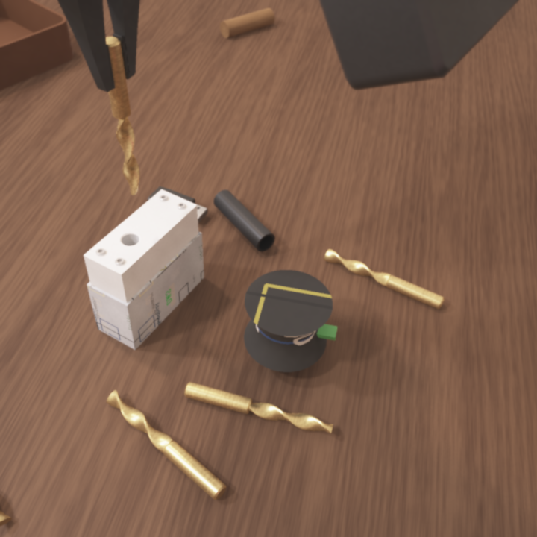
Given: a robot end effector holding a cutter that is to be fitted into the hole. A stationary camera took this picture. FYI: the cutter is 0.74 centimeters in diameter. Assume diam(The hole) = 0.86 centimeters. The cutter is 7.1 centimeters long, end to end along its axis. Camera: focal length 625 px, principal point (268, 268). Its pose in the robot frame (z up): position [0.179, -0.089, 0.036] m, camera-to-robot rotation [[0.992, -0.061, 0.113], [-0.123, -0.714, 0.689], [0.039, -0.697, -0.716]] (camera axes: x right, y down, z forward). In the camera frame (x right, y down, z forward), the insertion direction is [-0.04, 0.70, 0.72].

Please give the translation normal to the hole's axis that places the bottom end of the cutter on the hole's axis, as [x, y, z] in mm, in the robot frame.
[-4.4, -5.5, 0.0]
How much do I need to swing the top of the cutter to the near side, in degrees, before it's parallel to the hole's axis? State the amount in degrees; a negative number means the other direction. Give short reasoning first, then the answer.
If it were straight, the cutter would be seen about 52° from end-on
It's seen about 51° from end-on
Its top leans 52 - 51 = 1° to the near side, so its leading end points to the far side
=> -1
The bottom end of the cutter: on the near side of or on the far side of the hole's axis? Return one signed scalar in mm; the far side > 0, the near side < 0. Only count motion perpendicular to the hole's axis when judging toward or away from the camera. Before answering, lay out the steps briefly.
Leading end at (134, 190), hole at (130, 239)
Gap along the axis ≈ 24.9 mm
Pushed straight in, it lands at (140, 230)
Its miss has a component of 7.0 px to the far side
Scale that way ≈ 1.41 px/mm
Offset = 7.0 / 1.41 = 5.0 mm
=> 5.0
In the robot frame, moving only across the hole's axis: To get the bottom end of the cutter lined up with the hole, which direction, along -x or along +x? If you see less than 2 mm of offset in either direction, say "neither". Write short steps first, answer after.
Move right ≈ -5.1 mm, along [0.99, 0.12, 0.00]
Move to the far side ≈ -5.0 mm, along [-0.12, 0.99, 0.00]
x: -5.1 × 0.99 + -5.0 × -0.12 = -4.4 mm
=> -x
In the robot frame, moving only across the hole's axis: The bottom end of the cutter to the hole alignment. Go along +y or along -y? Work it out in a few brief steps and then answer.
Move right ≈ -5.1 mm, along [0.99, 0.12, 0.00]
Move to the far side ≈ -5.0 mm, along [-0.12, 0.99, 0.00]
y: -5.1 × 0.12 + -5.0 × 0.99 = -5.6 mm
=> -y
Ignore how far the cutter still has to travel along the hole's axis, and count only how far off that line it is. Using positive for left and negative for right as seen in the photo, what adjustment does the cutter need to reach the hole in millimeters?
+5.1 mm
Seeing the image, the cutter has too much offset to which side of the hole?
The right
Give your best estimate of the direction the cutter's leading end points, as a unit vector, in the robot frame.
[0.01, 0.01, -1.00]
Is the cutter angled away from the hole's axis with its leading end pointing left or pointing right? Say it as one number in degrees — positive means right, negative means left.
1
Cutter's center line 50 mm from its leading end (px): (118, 91)
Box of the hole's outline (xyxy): [121, 232, 139, 245]
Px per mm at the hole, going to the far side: 1.4
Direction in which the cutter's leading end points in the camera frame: [-0.03, 0.69, 0.72]
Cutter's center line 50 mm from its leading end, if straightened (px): (119, 90)
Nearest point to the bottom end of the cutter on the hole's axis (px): (123, 198)
